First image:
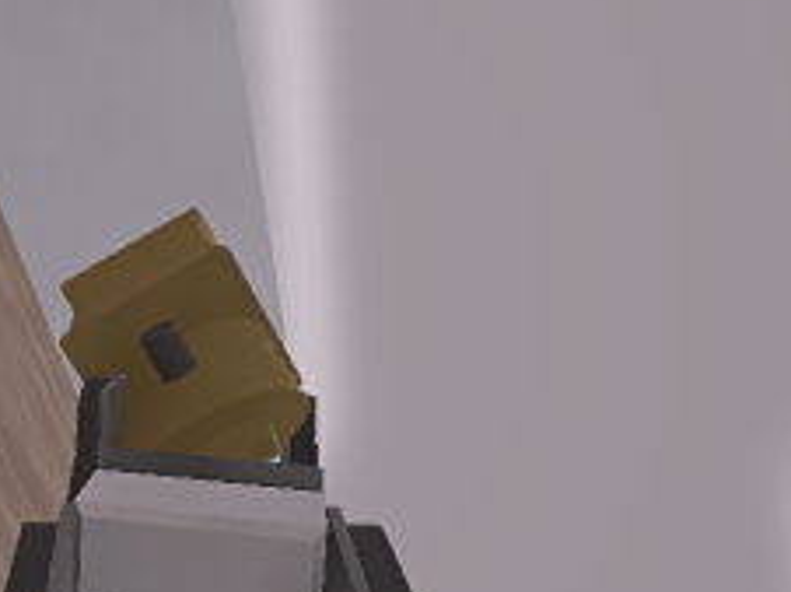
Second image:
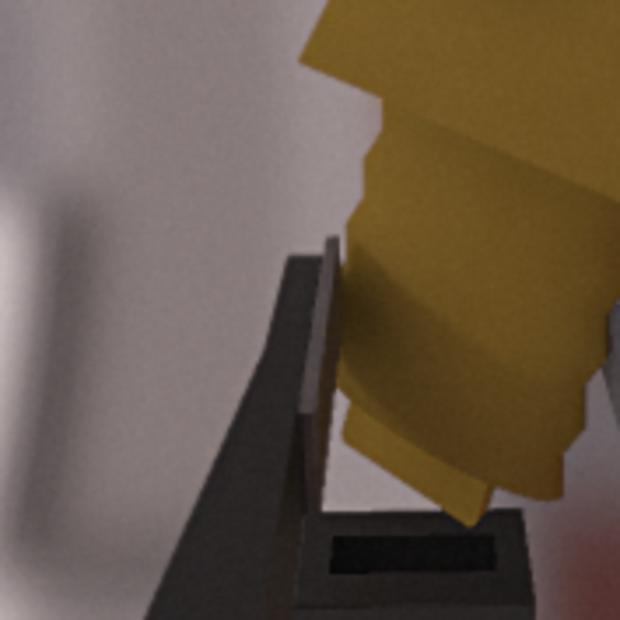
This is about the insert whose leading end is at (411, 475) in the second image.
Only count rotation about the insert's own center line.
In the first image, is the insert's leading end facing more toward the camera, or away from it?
toward
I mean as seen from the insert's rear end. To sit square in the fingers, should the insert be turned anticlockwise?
yes
